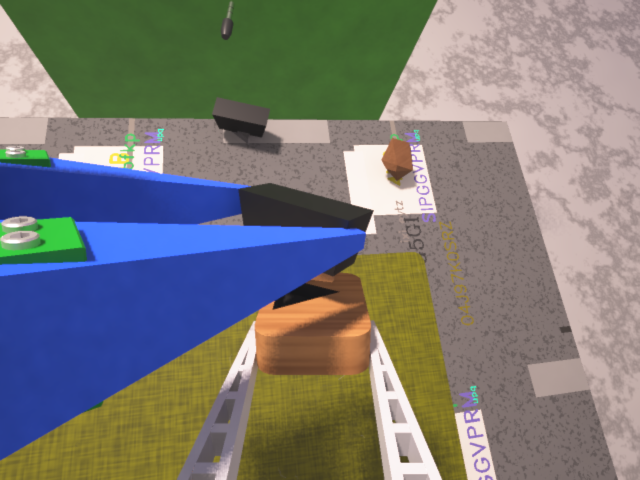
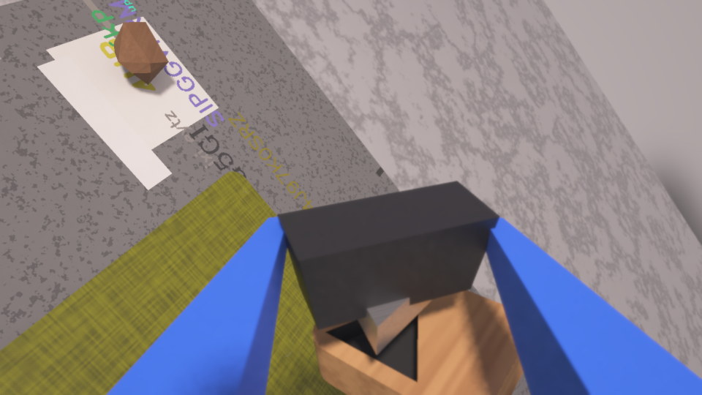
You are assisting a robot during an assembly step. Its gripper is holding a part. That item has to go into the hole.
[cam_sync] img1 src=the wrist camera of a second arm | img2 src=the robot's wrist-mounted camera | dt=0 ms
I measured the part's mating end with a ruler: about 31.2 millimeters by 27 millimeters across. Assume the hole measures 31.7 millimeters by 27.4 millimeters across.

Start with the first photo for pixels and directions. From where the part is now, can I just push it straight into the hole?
Not yet. Tilt the part's rear end 6.3° left and 2.4° away from the camera, pivoting on its leading end. Twist it 32.5° counterclockwise, as seen from its rear end. Then guide it straight in.
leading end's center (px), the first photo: [297, 268]
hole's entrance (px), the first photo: [297, 291]
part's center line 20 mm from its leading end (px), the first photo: [301, 224]
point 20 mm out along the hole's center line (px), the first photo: [296, 248]
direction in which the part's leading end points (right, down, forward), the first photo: [-0.11, 0.93, 0.35]
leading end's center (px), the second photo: [384, 308]
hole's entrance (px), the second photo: [386, 334]
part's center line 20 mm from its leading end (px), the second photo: [386, 249]
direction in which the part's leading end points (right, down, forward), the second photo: [0.00, 0.87, 0.50]
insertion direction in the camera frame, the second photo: [0.09, 0.83, 0.55]
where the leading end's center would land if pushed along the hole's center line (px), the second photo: [386, 333]
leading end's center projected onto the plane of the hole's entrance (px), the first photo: [297, 291]

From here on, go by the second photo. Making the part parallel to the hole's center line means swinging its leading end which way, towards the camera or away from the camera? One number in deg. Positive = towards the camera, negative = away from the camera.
-4.0

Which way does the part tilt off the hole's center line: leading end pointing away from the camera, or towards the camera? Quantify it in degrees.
4.0° towards
